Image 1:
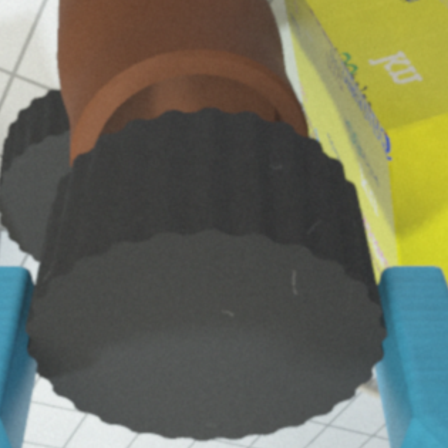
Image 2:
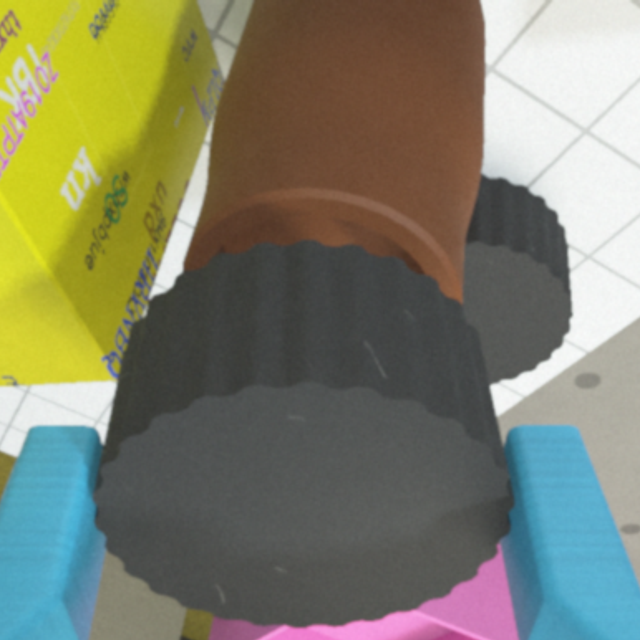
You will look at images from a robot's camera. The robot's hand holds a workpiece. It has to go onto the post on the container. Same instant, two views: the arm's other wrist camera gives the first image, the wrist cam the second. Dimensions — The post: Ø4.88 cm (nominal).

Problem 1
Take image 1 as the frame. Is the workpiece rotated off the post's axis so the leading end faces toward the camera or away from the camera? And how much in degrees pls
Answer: toward, 4 degrees
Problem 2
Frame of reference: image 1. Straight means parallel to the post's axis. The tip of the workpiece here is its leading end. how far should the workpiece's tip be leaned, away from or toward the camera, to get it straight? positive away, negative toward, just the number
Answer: +4°
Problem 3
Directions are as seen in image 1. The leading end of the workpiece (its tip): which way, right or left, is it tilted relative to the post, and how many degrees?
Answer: Right, 9°
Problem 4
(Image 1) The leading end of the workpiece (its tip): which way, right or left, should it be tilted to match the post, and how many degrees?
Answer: Left, 9°
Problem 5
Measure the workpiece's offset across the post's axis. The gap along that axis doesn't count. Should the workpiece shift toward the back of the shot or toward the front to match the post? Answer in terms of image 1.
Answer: Toward the front
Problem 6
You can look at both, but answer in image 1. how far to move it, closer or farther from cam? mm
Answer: closer, 1.9 mm
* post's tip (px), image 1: [193, 163]
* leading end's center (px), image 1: [206, 233]
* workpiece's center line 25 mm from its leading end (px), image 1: [206, 345]
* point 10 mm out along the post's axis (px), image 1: [199, 193]
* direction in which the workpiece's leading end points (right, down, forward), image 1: [0.00, -0.73, 0.69]
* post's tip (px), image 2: [318, 305]
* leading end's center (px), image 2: [303, 386]
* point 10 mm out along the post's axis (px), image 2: [311, 348]
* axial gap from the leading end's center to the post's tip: 19.6 mm
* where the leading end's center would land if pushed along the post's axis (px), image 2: [319, 298]
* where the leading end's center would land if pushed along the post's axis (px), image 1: [192, 171]
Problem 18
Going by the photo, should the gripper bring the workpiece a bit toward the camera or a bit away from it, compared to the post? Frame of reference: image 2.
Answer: A bit away from the camera, 1.9 mm.
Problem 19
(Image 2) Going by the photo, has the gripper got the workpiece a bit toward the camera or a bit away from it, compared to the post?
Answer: A bit toward the camera, 1.9 mm.
